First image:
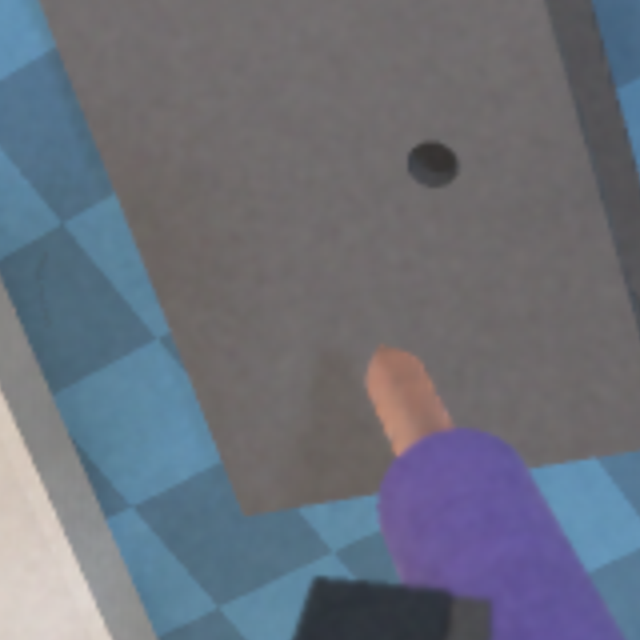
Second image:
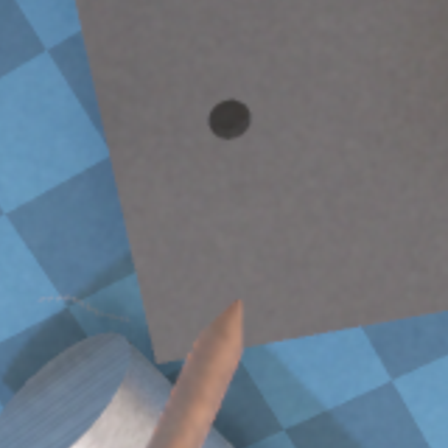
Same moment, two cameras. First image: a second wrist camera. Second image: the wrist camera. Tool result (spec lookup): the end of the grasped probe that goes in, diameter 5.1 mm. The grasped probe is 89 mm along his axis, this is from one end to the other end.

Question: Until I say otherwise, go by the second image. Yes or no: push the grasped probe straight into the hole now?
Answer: No. Tilt the grasped probe's back end 20° right and 9° towards the camera, pivoting on its tip. Shift the grasped probe 1.6 mm right and 3.7 mm towards the camera. Then guide it straight in.
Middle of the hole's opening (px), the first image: (433, 164)
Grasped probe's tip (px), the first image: (381, 348)
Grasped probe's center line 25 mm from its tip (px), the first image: (433, 456)
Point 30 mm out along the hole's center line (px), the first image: (392, 317)
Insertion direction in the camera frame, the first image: [0.10, -0.51, 0.85]
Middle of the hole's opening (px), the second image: (229, 119)
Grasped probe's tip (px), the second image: (238, 301)
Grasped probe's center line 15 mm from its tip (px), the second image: (199, 390)
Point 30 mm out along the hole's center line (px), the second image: (243, 223)
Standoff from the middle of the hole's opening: 41.6 mm
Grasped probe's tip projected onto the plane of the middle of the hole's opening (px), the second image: (220, 148)
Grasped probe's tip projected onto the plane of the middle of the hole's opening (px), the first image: (439, 131)
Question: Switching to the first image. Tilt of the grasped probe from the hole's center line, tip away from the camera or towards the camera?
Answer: Away
